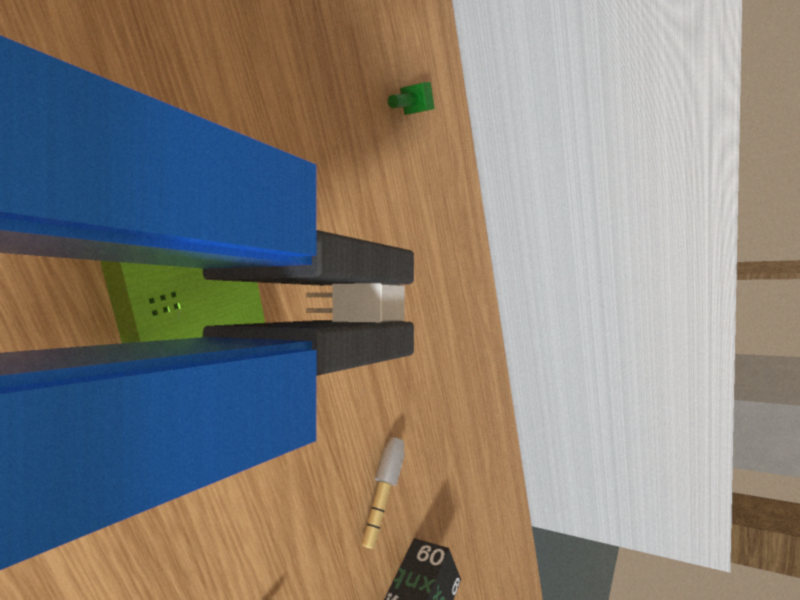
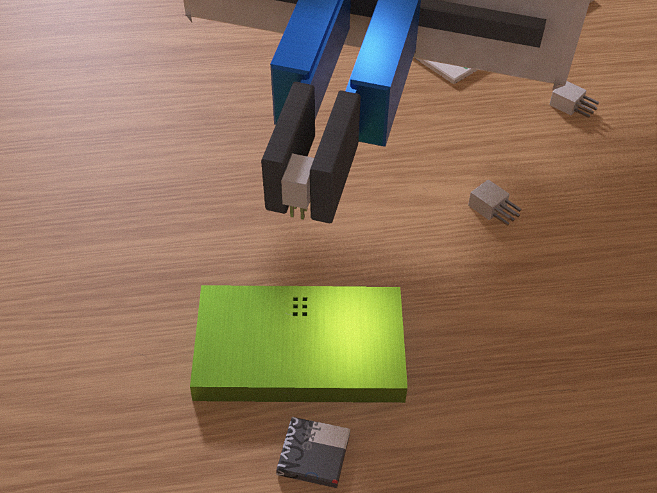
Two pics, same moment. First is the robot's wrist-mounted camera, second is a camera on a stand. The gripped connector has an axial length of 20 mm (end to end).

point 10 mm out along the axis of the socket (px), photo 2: [300, 289]
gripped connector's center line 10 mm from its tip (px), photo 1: [353, 302]
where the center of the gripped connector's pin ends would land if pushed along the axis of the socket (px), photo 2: [300, 310]
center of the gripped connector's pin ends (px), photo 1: [316, 302]
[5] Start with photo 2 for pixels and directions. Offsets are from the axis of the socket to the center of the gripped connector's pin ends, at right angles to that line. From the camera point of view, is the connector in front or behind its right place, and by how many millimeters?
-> In front, 1.8 mm
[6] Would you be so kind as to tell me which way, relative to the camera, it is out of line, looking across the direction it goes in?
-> Toward the camera
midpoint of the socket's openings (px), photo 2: [300, 306]
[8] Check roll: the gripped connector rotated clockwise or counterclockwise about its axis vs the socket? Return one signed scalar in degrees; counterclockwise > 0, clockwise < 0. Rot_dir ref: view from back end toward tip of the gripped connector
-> -15
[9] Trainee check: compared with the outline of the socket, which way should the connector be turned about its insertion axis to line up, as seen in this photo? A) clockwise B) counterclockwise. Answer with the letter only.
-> B
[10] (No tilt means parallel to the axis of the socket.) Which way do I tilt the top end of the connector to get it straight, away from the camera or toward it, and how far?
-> Away from the camera, 5 degrees
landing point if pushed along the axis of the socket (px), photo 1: [170, 301]
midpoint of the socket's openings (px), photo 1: [164, 303]
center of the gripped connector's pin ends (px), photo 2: [300, 208]
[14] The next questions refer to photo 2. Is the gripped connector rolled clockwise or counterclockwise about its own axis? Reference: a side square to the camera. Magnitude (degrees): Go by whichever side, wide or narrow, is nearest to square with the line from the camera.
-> 18° clockwise
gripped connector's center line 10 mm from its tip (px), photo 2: [299, 189]
